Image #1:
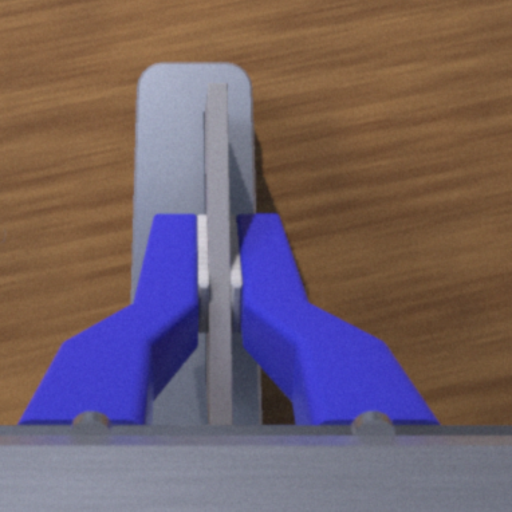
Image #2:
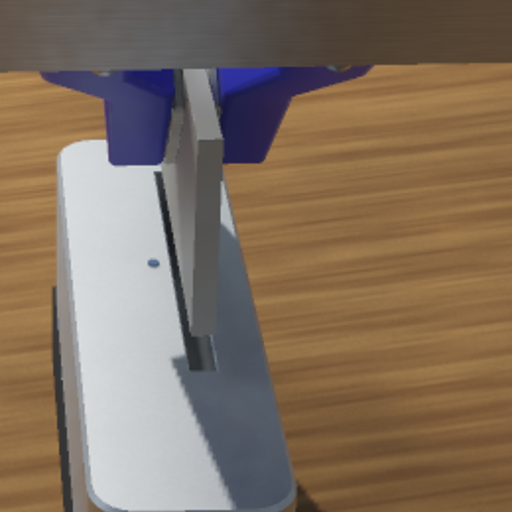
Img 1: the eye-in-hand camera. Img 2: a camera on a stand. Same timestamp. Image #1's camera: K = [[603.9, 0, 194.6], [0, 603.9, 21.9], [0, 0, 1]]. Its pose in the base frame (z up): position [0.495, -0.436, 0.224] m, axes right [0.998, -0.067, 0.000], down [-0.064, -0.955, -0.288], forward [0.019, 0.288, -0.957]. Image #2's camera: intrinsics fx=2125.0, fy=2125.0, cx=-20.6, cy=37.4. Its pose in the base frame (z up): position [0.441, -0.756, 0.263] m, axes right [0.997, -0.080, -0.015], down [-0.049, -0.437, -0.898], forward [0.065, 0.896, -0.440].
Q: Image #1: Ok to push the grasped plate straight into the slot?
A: Yes. It's lined up and straight, so guide it straight in.
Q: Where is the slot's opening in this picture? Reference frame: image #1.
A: [213, 240]
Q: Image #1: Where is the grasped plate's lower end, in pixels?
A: [213, 241]
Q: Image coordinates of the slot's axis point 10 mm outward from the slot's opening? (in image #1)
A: [215, 242]
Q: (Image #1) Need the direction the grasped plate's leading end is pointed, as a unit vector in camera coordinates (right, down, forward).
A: [0.00, 0.29, 0.96]
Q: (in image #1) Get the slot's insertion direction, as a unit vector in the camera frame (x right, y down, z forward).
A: [0.00, 0.29, 0.96]
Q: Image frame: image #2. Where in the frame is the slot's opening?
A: [183, 263]
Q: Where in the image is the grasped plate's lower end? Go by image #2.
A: [183, 231]
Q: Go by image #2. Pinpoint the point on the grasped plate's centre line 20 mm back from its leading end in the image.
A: [186, 129]
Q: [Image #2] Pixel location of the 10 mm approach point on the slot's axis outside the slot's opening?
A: [185, 213]
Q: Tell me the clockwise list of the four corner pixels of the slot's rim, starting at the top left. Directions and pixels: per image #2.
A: [155, 172], [178, 171], [216, 369], [189, 370]
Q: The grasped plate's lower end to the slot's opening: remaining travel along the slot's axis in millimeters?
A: 6.4 mm
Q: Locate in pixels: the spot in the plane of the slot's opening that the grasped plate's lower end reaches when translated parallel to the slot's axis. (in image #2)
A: [182, 263]
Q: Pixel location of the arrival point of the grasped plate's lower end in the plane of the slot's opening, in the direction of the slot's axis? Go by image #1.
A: [213, 240]
